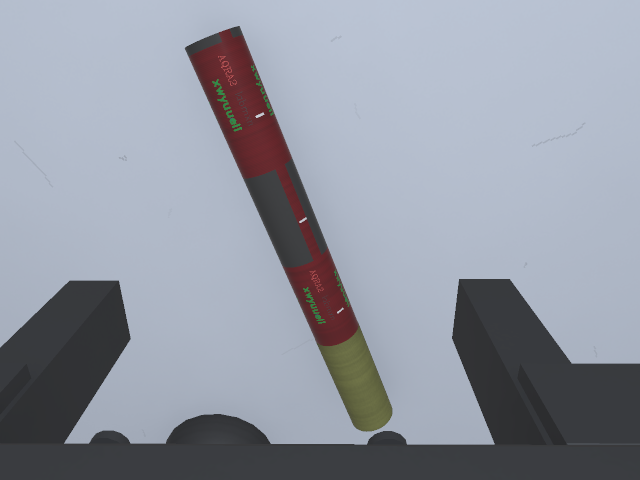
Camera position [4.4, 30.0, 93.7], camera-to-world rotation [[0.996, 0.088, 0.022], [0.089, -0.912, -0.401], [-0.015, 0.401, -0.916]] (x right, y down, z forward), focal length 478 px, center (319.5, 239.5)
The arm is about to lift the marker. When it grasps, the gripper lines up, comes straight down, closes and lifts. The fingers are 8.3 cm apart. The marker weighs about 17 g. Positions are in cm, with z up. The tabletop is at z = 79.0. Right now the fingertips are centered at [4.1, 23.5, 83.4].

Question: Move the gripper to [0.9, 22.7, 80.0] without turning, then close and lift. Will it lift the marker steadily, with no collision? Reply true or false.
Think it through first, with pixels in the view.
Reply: Open fingertips: [70, 267] and [326, 266]
Their height above the table: 1.0 cm
Way in: a finger hits the marker at [330, 294].
Answer: false

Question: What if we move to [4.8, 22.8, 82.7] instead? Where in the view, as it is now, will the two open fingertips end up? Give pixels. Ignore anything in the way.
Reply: [165, 319] and [471, 318]

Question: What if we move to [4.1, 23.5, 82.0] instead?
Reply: [145, 282] and [442, 281]
